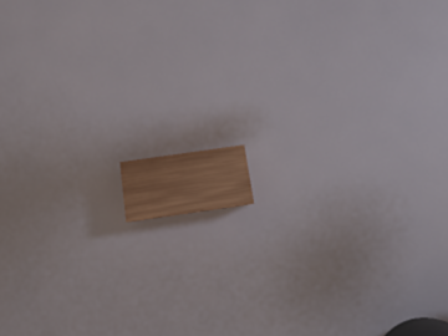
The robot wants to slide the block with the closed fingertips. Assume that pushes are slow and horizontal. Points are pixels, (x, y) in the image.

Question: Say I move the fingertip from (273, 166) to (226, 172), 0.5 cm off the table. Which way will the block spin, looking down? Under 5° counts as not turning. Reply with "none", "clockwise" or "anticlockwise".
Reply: none
